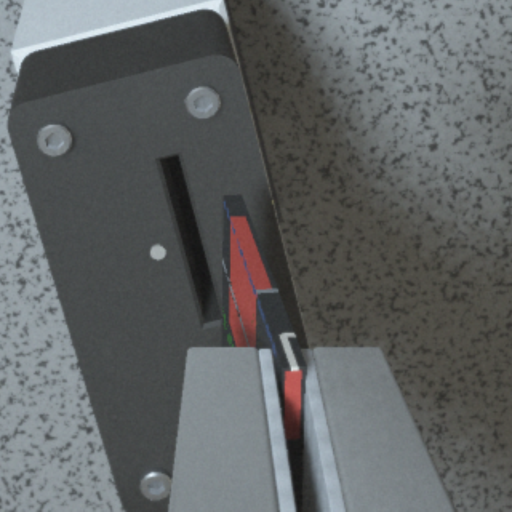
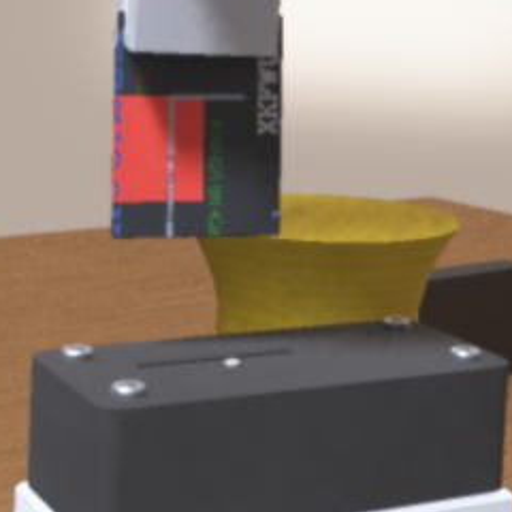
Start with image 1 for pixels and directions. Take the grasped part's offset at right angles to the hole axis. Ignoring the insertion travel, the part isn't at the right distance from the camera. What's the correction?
Move it farther from the camera.

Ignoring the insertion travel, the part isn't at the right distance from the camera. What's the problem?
It's too close to the camera.

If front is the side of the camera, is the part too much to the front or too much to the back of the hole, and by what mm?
Too much to the front, 2.8 mm.

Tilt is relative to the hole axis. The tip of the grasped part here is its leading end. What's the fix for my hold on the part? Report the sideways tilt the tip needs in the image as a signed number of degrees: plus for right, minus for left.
3.7°

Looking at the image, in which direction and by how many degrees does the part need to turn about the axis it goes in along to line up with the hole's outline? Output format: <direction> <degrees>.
counterclockwise 14.0

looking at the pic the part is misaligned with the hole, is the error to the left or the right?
to the right

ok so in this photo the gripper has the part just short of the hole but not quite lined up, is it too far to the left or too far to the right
too far to the right
